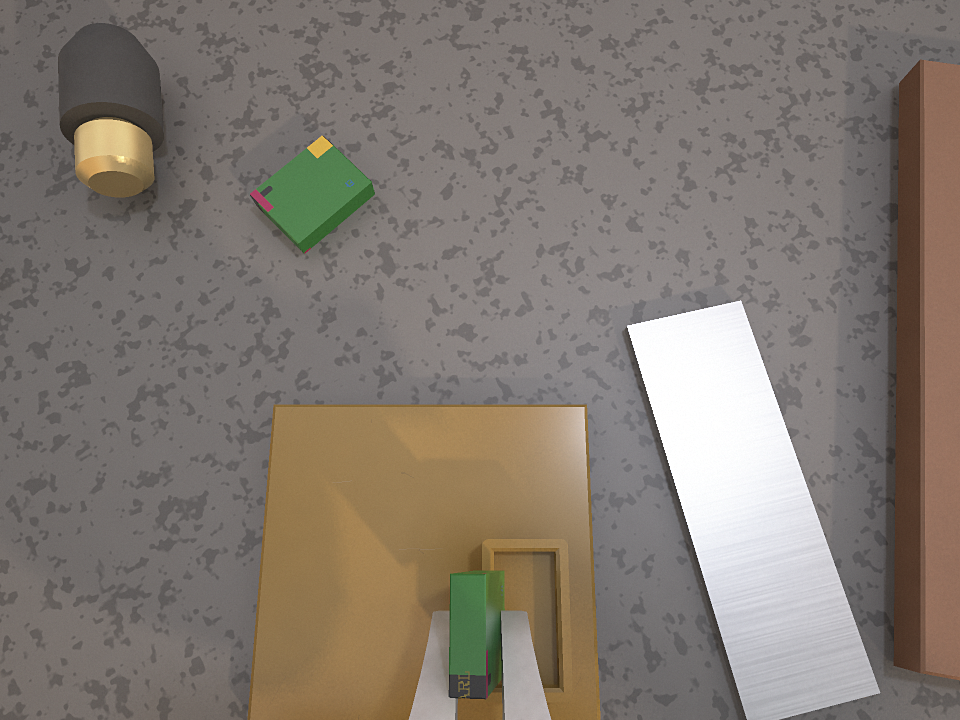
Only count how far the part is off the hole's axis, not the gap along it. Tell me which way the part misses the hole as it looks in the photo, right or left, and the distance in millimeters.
Left, 7 millimeters
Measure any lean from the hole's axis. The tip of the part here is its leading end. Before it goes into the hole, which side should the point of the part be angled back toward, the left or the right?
It should be angled back toward the left.
